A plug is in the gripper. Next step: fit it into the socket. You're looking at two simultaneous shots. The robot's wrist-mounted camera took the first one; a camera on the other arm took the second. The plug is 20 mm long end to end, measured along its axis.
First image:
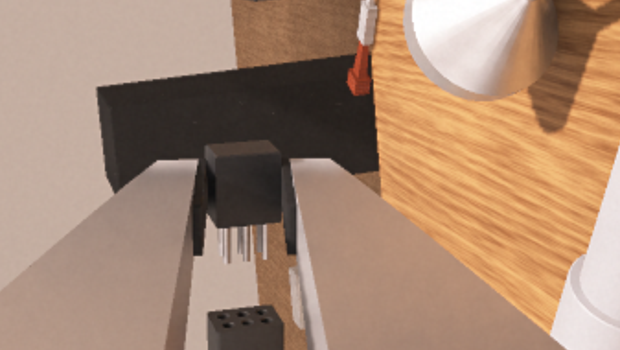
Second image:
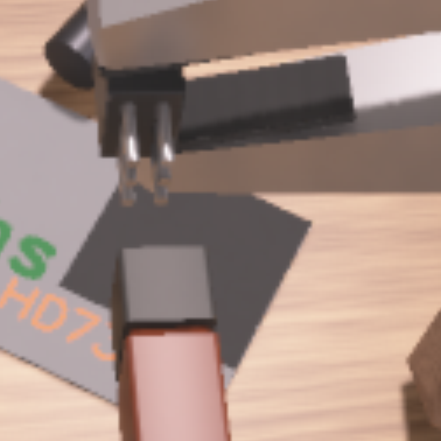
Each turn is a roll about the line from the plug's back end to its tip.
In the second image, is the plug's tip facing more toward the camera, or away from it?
toward
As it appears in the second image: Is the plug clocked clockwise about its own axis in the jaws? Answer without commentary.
yes
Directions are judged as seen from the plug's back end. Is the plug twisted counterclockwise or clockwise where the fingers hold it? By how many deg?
counterclockwise, 14°
